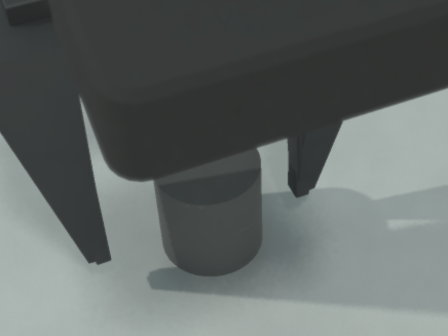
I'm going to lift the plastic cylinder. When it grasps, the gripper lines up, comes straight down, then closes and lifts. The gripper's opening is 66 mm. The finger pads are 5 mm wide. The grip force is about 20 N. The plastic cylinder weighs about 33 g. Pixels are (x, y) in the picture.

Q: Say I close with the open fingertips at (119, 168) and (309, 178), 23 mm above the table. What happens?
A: It's held firmly, and lifts cleanly.
